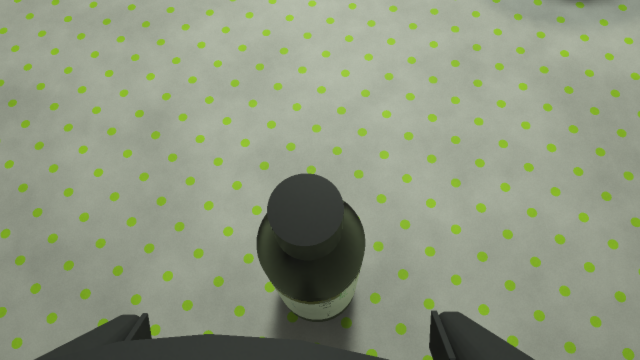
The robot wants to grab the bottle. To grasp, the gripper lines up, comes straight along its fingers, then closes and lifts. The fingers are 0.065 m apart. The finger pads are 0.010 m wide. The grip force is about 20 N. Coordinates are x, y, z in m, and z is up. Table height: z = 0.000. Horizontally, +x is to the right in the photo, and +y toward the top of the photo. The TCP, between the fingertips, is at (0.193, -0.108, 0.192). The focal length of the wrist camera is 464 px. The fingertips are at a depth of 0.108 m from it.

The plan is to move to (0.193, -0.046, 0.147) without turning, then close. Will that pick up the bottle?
No

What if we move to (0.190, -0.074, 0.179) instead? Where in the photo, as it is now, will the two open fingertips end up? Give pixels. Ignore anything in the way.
(172, 212) and (398, 209)

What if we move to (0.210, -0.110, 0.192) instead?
(224, 341) and (507, 338)

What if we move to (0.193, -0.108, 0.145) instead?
(203, 344) and (402, 342)

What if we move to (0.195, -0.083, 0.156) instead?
(208, 263) and (407, 261)

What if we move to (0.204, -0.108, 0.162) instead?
(227, 340) and (449, 338)
